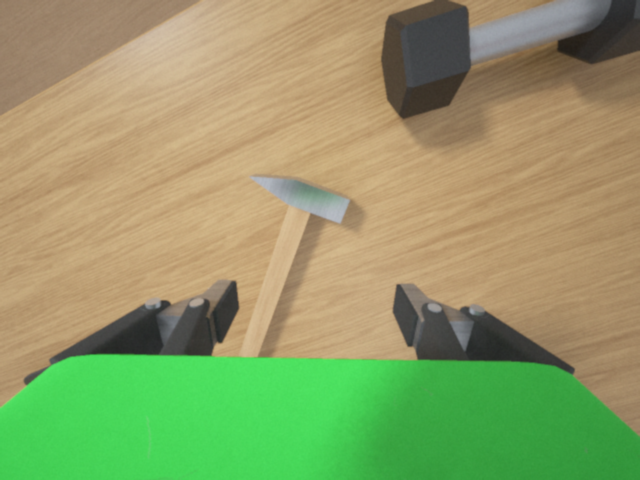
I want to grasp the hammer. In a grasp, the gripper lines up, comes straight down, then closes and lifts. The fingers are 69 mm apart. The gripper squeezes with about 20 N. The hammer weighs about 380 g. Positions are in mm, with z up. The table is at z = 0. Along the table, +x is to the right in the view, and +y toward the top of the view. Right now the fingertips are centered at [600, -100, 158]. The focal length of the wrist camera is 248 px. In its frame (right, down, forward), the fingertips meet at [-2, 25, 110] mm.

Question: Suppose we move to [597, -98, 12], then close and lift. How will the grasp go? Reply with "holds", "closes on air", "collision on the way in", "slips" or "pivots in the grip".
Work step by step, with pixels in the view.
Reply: Open fingertips: [280, 209] and [349, 211]
Their height above the table: 12 mm
Way in: clear.
The fingers overlap it by 12 mm from their tips.
Width at the pads: 59 mm
Once gripped, the pads press on it about 20° from head-on.
Weight: about 380 g
Center of mass: [302, 209], 13 mm horizontally from the middle of where it's gripped
The pads can hold that.
Answer: holds
